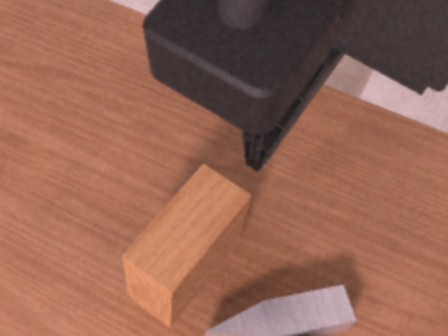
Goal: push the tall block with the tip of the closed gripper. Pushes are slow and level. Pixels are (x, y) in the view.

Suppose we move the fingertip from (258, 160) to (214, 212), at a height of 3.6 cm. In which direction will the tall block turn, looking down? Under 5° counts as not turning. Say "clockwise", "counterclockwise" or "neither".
neither
